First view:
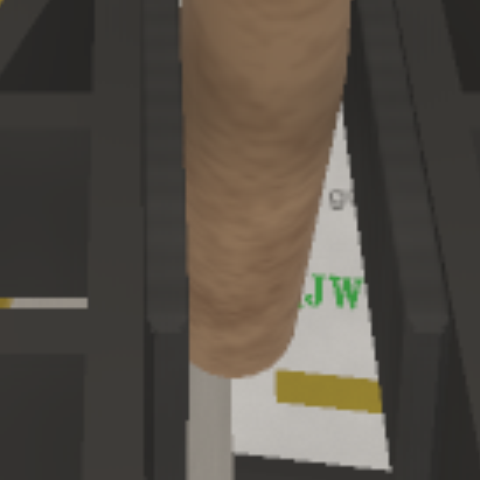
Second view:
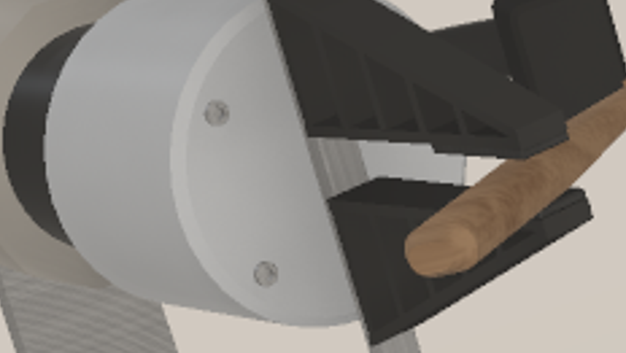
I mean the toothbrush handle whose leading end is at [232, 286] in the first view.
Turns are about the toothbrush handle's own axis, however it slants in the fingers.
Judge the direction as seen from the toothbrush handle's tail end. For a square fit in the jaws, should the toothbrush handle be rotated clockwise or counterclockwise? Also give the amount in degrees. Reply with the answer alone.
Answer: counterclockwise, 5°
